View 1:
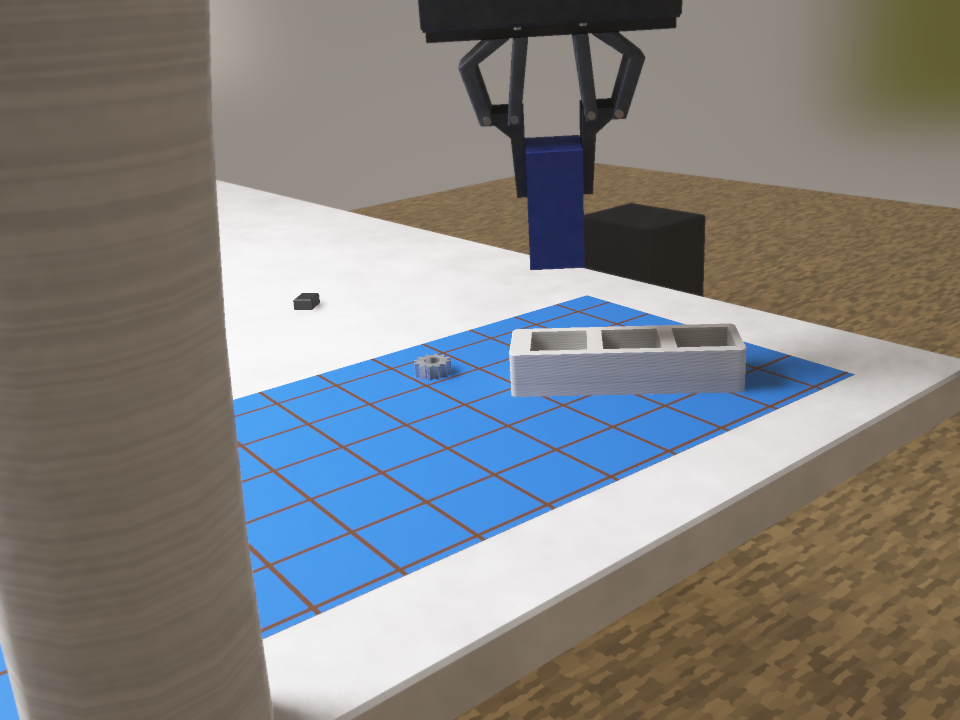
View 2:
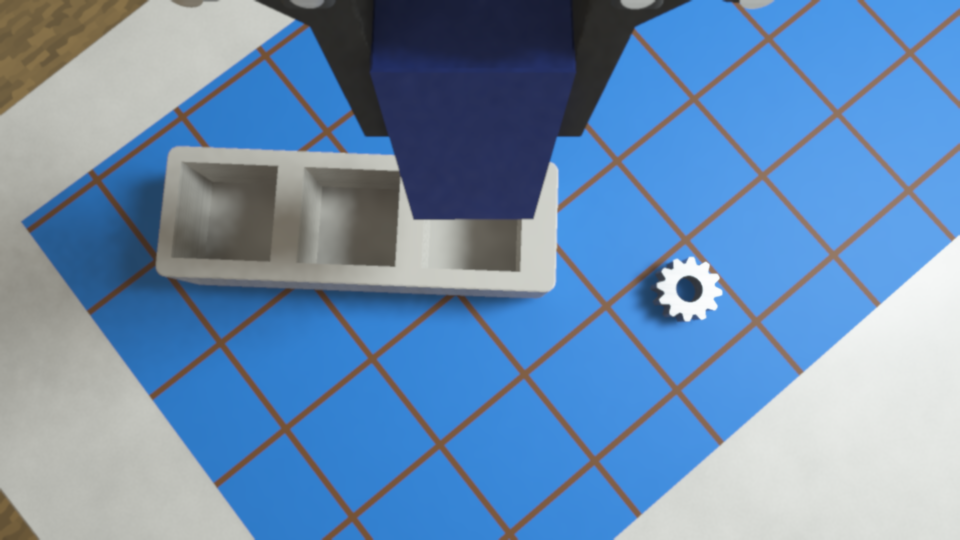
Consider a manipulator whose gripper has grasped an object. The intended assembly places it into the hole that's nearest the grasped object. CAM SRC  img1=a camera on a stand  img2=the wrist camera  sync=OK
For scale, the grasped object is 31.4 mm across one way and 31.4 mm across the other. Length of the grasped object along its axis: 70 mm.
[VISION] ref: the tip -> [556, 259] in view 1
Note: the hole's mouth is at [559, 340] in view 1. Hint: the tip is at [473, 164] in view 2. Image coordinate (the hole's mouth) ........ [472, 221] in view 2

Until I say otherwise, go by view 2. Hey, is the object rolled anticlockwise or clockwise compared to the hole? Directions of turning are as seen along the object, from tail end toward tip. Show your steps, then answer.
Across its tip, its midline runs from [416, 164] to [530, 164]
Matched to the hole, that would run from [416, 162] to [530, 167]
So it's rolled about 3° anticlockwise
Answer: anticlockwise

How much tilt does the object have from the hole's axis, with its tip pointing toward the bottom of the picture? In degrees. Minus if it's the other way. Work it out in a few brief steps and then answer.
Tip at [473, 164]
50 mm back along its center line: [473, 55]
If it were straight, that would be at [472, 84]
The difference has a component of 30.5 px toward the top of the picture
At about 5.04 px/mm, that's 30.5 / 5.04 = 6.1 mm
Its tail end leans asin(6.1 / 50) = 7° that way, so its tip points toward the bottom of the picture
Answer: +7

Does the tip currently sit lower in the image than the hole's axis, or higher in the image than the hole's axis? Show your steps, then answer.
Tip at [473, 164], hole at [472, 221]
Gap along the axis ≈ 52.9 mm
Pushed straight in, it lands at [473, 209]
Its miss has a component of 12.0 px toward the top of the picture
Scale that way ≈ 2.77 px/mm
Offset = 12.0 / 2.77 = 4.3 mm
Answer: higher
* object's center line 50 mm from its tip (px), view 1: [554, 177]
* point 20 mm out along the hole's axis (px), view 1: [558, 309]
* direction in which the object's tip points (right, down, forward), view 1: [0.06, 0.88, 0.46]
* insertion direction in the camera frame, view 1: [0.06, 0.93, 0.35]
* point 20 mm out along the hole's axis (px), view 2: [472, 208]
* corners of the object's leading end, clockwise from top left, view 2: [417, 113], [528, 113], [531, 218], [415, 218]
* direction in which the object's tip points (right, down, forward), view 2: [-0.01, 0.25, 0.97]
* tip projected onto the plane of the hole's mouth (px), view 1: [558, 342]

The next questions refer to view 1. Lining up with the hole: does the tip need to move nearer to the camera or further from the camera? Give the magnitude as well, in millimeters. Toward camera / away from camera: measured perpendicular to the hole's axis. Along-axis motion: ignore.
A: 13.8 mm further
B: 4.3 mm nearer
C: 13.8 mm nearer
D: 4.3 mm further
D

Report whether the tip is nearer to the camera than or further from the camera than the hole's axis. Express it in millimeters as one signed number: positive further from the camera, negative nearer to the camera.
-4.3
